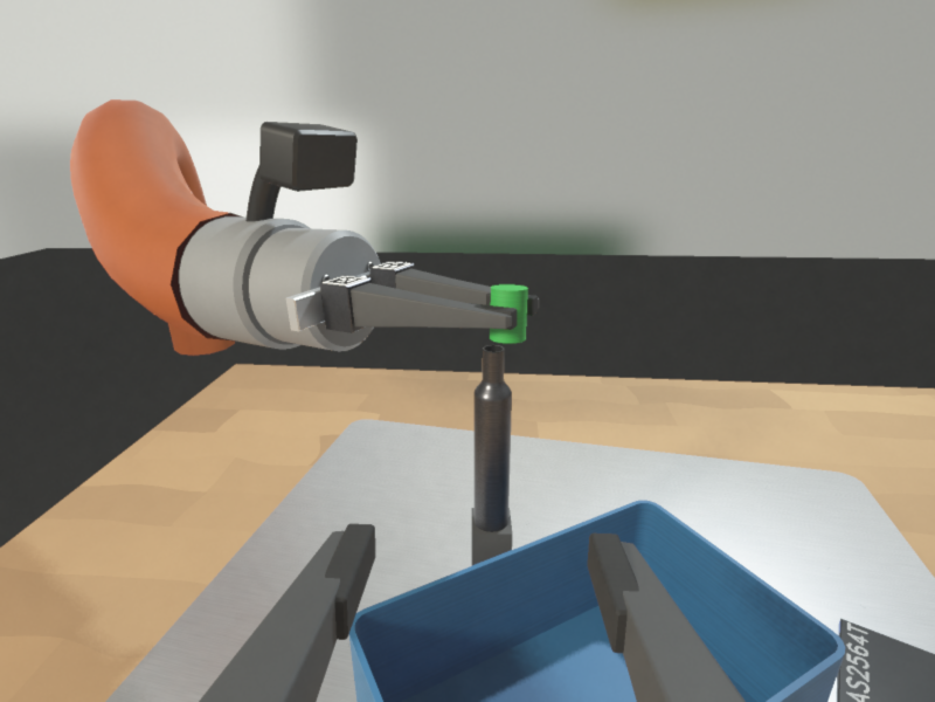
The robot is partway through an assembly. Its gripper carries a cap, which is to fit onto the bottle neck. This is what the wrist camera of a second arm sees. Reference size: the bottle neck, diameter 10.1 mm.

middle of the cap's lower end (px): x=507, y=339
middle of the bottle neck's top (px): x=493, y=348
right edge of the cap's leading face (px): x=525, y=339
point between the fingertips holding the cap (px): x=525, y=312
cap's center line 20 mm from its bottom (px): x=509, y=294
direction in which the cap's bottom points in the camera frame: [-0.01, 0.96, 0.27]
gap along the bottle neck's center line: 5 mm
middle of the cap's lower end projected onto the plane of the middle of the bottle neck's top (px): x=507, y=350
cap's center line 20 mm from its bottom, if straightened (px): x=508, y=295
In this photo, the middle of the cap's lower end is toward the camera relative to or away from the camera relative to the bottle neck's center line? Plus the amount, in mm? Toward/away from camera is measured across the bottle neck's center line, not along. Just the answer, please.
toward, 2 mm
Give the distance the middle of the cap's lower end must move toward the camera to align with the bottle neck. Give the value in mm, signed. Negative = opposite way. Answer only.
-2
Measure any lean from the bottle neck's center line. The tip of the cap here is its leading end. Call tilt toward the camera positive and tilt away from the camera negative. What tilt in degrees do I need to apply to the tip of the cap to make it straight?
-6°
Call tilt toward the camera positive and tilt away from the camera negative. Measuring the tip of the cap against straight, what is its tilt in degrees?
+6°
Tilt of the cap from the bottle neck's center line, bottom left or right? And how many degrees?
left, 1°
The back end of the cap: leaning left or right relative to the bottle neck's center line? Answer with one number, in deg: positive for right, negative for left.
1
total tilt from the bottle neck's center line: 6°
